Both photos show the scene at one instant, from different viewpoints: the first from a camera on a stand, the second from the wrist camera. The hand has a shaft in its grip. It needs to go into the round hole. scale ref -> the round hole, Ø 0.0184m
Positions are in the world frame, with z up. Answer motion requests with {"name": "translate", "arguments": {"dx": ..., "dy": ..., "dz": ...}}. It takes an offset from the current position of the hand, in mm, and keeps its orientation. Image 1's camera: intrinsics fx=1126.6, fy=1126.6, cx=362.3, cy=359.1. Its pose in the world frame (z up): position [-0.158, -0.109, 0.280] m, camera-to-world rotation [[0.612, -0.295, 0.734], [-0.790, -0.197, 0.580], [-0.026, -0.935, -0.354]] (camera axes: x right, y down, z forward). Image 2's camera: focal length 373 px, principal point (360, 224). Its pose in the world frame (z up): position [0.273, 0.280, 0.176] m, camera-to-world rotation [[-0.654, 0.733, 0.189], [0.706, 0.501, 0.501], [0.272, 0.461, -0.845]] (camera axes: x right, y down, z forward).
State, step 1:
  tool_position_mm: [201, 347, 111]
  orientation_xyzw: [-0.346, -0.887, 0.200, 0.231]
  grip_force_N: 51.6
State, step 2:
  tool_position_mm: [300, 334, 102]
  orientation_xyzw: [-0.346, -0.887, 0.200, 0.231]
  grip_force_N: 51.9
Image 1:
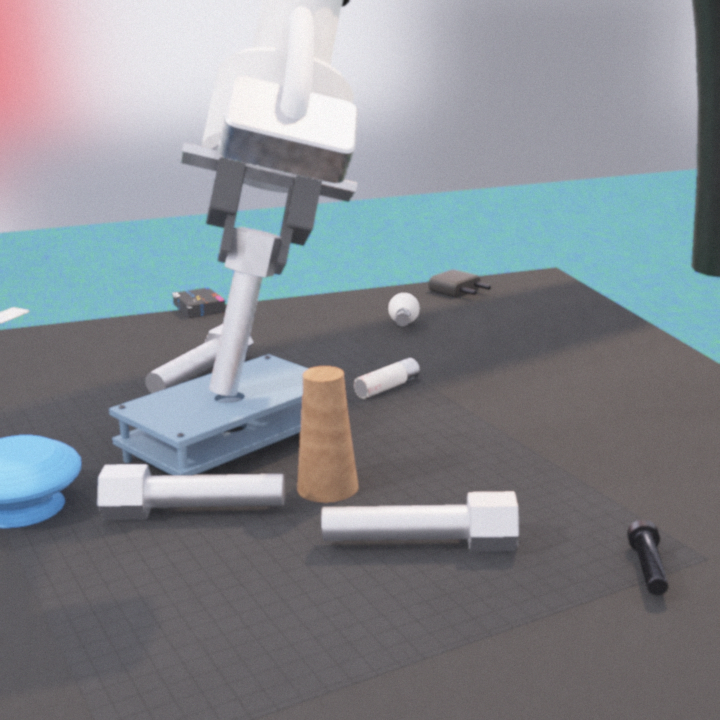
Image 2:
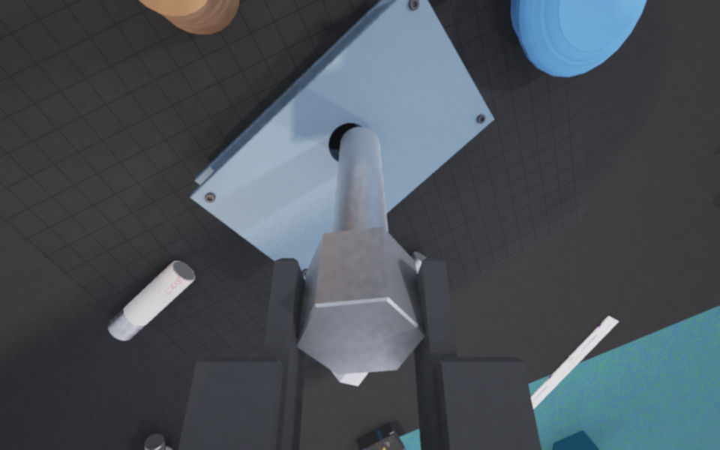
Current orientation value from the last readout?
[-0.346, -0.887, 0.200, 0.231]
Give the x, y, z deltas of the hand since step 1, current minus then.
[99, -13, -9]
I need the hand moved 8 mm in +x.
{"name": "translate", "arguments": {"dx": 8, "dy": 0, "dz": 0}}
